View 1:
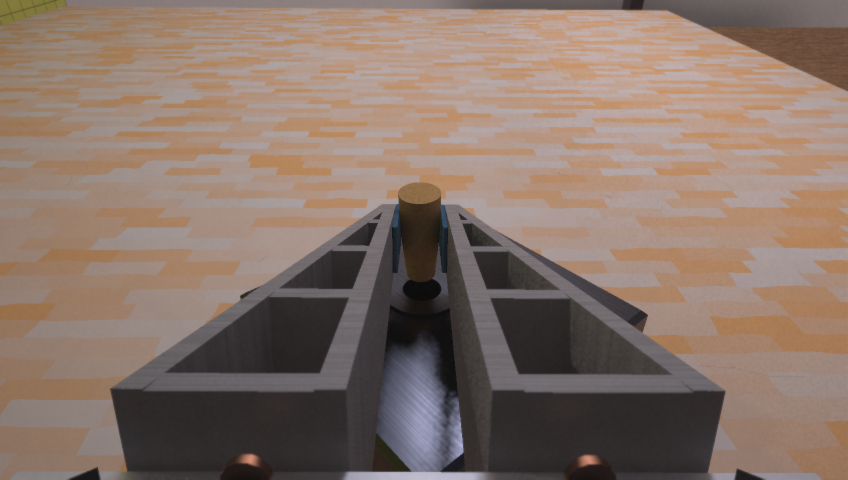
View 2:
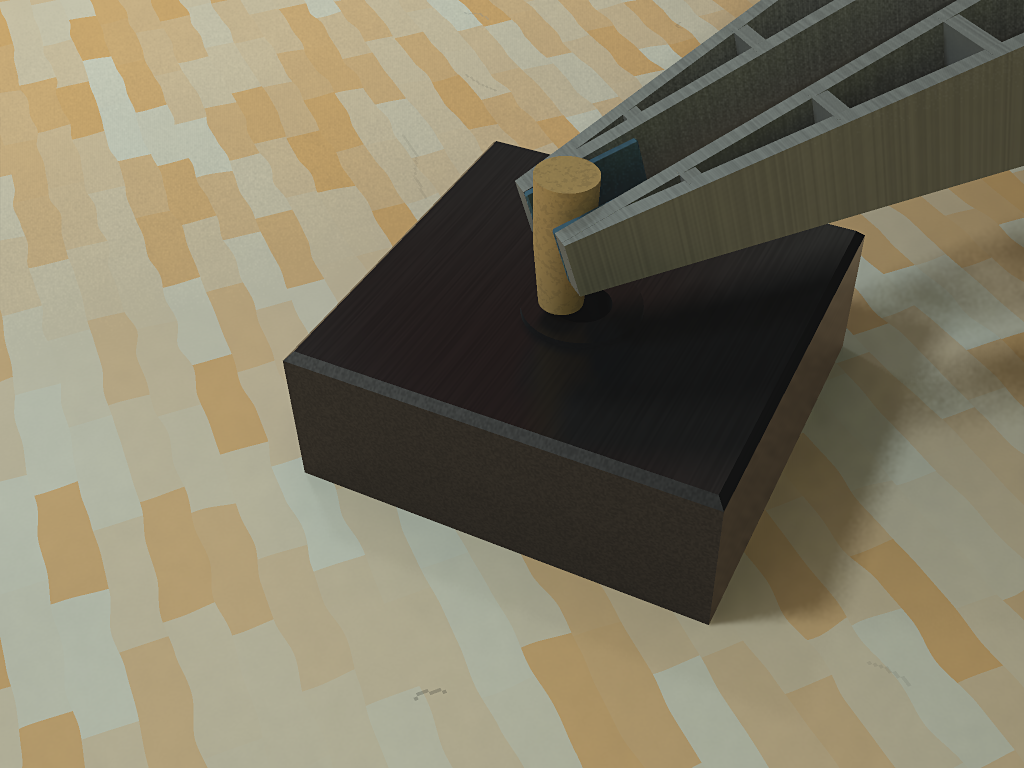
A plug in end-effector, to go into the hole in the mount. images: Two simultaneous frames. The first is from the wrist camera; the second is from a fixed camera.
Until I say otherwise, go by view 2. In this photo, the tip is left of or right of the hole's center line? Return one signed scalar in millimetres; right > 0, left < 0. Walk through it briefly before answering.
Tip at (560, 300), hole at (581, 303)
Gap along the axis ≈ 2.6 mm
Pushed straight in, it lands at (560, 310)
Its miss has a component of 21.1 px left
Scale that way ≈ 4.78 px/mm
Offset = 21.1 / 4.78 = 4.4 mm
Answer: -4.4

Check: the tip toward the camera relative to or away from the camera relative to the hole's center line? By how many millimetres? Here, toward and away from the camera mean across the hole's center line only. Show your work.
View 2: tip at (560, 300), hole at (581, 303)
View 1: tip at (420, 273), hole at (422, 288)
Let g be the gap along the axis, d the offset away from view 2's camera, and s the offset to the right in view 2
s ≈ -4.4 mm
In view 2 it looks 0.5 mm out along the axis: 0.78 g + 0.62 d + 0.01 s = 0.5
In view 1 it looks -0.4 mm across the axis (right is positive): 0.91 d - 0.41 s = -0.4
Solving: g = 2.6 mm, d = -2.4 mm
Answer: 2.4 mm toward

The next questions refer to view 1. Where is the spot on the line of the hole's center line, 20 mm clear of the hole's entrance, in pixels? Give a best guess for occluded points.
(422, 237)

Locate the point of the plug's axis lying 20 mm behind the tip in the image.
(420, 222)

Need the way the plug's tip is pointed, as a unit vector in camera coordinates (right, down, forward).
[0.01, 0.82, 0.57]

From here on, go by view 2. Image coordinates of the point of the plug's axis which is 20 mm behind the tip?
(564, 221)

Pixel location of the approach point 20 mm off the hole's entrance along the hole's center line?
(583, 224)

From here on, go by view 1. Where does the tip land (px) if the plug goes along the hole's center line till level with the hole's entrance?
(420, 279)

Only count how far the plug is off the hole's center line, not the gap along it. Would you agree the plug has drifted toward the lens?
No

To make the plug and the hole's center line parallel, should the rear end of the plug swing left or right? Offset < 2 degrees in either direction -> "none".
none
